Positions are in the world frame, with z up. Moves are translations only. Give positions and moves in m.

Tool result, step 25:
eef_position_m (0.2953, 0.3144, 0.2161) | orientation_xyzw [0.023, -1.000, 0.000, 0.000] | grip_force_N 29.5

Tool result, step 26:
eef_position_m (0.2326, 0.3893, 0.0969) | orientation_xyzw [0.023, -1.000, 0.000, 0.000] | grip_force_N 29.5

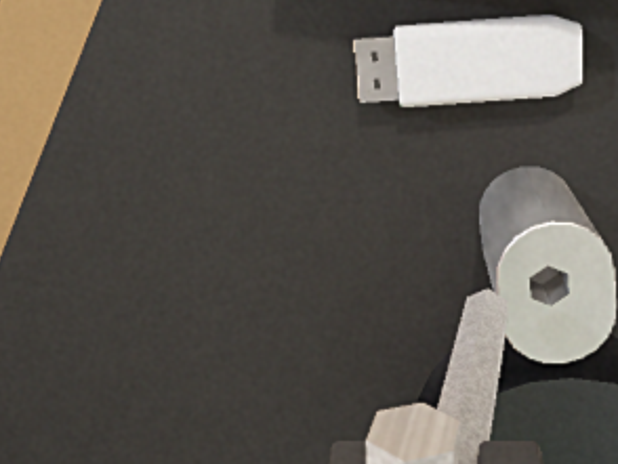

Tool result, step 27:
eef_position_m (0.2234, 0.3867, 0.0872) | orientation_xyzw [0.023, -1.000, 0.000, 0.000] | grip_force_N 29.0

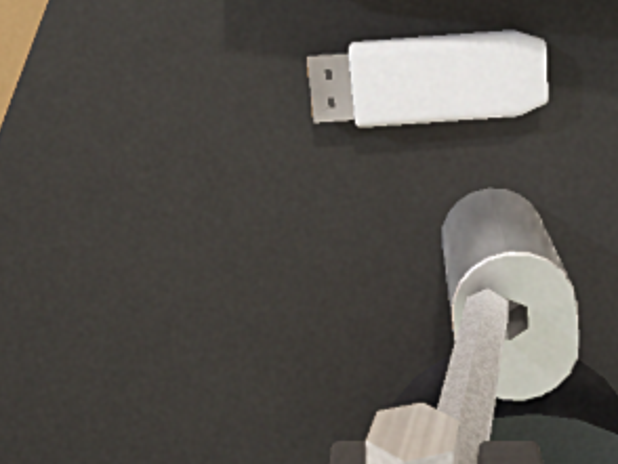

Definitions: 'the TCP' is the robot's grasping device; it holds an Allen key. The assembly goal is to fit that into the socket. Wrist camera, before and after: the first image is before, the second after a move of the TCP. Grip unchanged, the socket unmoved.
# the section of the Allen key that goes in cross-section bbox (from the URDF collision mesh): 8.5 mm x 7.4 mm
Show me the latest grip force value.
29.0 N
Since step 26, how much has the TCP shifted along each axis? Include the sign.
(-0.0092, -0.0026, -0.0097)
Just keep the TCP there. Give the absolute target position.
(0.2234, 0.3867, 0.0872)
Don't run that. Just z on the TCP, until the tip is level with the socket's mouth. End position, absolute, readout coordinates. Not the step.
(0.2234, 0.3867, 0.0848)
